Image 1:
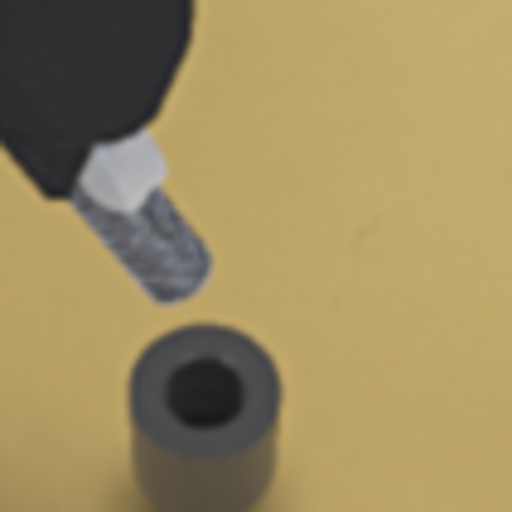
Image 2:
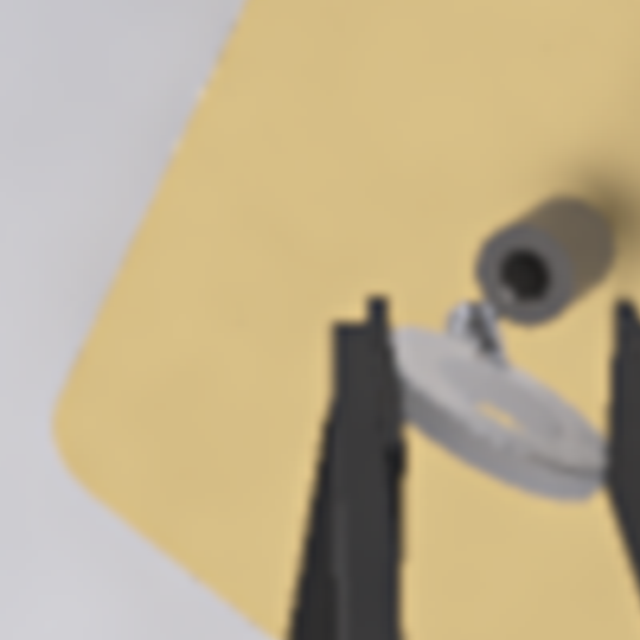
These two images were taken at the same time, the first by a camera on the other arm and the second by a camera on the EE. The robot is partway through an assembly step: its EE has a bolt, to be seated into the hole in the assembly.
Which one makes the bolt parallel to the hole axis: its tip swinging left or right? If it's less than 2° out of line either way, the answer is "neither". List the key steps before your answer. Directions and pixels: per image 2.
Tip at [471, 324]
20 mm back along its center line: [496, 431]
If it were straight, that would be at [341, 415]
The difference has a component of 139.7 px right
At about 14.19 px/mm, that's 139.7 / 14.19 = 9.8 mm
Its rear end leans asin(9.8 / 20) = 29° that way, so its tip points left
Answer: right

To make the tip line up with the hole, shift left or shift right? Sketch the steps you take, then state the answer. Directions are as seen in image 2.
Tip at [471, 324], hole at [523, 276]
Gap along the axis ≈ 12.4 mm
Pushed straight in, it lands at [539, 276]
Its miss has a component of 15.7 px right
Scale that way ≈ 12.1 px/mm
Offset = 15.7 / 12.1 = 1.3 mm
Answer: left
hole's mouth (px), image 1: [204, 390]
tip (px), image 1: [180, 275]
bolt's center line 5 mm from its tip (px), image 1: [132, 216]
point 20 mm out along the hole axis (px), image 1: [207, 202]
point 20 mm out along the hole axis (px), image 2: [408, 355]
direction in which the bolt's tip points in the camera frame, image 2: [-0.01, -0.31, 0.95]
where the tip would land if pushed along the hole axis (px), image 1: [181, 386]
